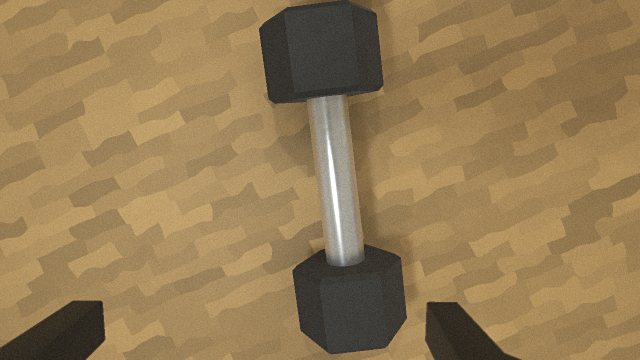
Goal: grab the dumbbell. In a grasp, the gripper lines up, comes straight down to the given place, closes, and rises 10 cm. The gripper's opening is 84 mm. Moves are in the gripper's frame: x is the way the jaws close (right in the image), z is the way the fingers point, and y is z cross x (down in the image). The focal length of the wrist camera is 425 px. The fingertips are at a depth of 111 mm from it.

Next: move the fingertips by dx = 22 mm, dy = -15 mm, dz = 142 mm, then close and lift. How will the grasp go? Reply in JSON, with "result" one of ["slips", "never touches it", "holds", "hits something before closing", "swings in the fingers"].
{"result": "slips"}

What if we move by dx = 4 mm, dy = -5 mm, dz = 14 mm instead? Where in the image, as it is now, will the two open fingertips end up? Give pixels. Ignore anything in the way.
(139, 283) and (428, 284)

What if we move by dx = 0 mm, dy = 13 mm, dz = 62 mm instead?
(182, 279) and (386, 280)

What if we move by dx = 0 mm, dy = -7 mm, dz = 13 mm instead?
(125, 277) and (415, 278)

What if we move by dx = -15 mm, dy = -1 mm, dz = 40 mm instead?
(117, 265) and (354, 265)

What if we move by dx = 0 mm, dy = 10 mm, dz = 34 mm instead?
(155, 302) and (400, 302)

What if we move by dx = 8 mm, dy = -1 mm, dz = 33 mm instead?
(177, 271) and (425, 271)
